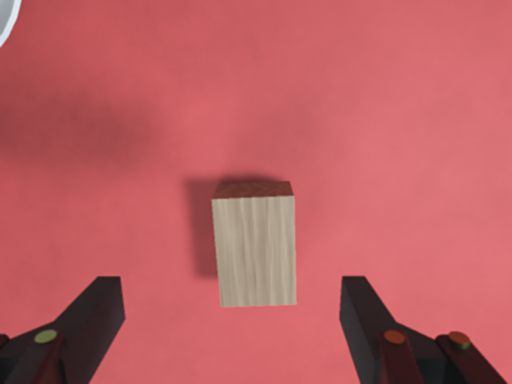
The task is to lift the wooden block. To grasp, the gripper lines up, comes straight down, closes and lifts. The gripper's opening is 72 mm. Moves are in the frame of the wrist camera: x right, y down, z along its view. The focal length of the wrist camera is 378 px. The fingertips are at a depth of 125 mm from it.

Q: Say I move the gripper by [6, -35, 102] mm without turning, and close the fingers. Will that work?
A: Yes

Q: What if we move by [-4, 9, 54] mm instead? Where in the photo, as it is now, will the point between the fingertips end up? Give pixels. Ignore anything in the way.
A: [229, 284]

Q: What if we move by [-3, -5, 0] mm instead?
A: [223, 284]
